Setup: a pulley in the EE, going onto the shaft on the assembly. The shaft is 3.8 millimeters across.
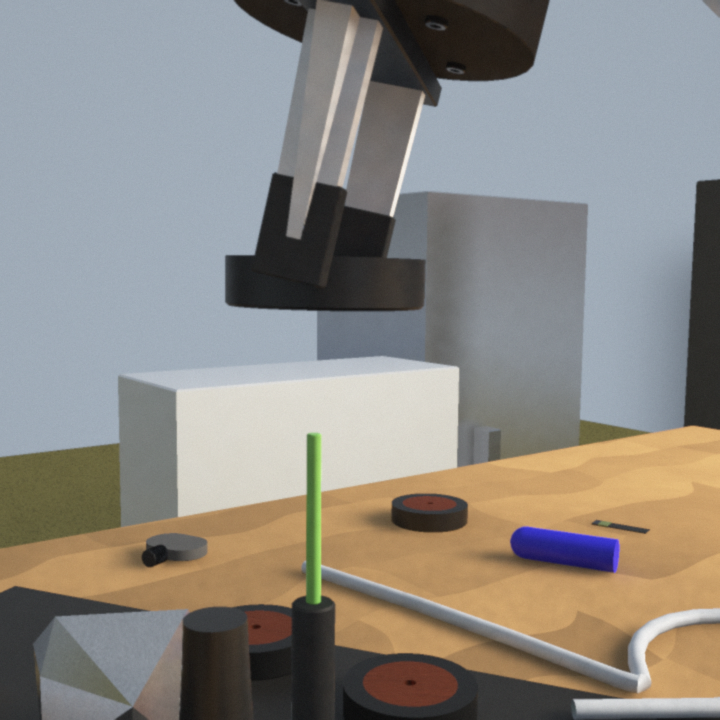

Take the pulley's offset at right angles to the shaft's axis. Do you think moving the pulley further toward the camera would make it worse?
Yes

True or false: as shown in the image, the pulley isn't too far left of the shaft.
True
